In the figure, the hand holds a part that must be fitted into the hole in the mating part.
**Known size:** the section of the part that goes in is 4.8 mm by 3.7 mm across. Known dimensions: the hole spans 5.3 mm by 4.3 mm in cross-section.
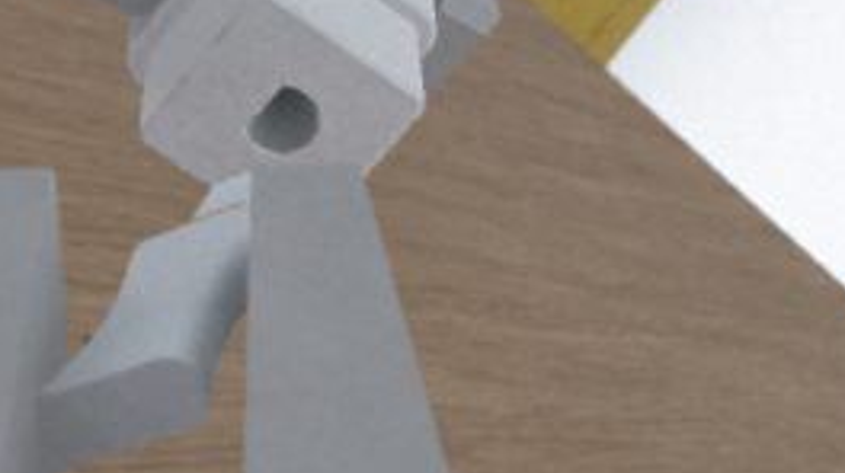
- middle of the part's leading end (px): (250, 191)
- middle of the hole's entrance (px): (281, 121)
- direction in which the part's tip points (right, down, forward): [0.18, -0.37, 0.91]
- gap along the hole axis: 0.0132 m
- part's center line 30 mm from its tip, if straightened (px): (244, 449)
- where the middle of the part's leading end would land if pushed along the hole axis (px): (252, 102)
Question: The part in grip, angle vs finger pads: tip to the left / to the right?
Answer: right
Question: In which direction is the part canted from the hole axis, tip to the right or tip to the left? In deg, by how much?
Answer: right, 11°
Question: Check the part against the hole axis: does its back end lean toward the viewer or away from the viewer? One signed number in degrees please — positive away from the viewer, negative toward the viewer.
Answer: -9
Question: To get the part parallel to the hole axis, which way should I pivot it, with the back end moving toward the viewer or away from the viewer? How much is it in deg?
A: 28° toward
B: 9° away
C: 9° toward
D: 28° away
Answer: B
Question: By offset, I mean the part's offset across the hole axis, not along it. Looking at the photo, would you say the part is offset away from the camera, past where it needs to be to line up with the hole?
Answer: No
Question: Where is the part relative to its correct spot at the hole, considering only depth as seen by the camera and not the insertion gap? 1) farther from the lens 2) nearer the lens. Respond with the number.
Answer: 2
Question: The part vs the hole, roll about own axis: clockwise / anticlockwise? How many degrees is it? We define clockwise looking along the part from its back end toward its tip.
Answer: clockwise, 27°
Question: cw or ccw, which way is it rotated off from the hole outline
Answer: cw
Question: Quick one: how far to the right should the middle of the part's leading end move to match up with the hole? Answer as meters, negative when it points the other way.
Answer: +0.0021
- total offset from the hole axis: 0.0026 m
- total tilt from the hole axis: 14°
